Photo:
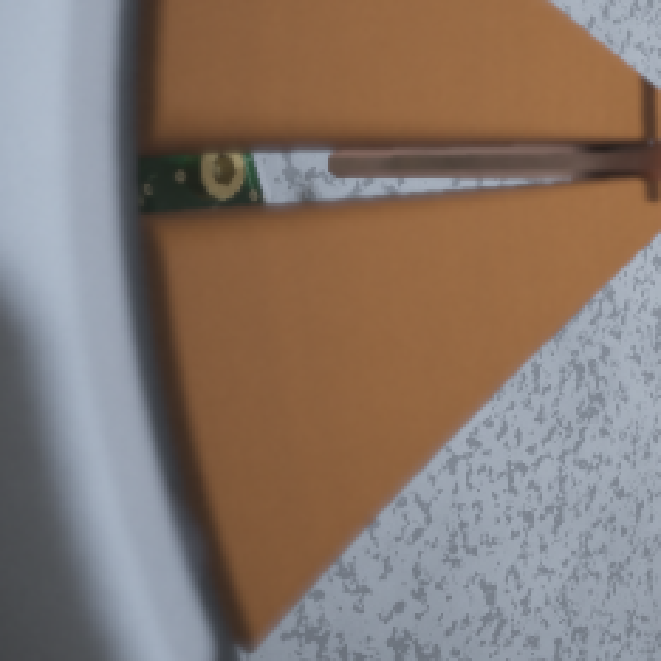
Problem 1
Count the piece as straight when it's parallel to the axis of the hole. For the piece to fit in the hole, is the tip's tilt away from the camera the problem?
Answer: Yes
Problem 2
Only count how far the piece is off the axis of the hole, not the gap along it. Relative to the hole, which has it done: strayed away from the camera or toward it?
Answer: away
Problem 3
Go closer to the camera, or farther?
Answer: Closer.
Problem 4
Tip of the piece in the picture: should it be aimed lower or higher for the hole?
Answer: lower
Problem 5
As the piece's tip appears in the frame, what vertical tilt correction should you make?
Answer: Tip tilted down
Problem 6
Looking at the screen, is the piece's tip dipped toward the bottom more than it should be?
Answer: No
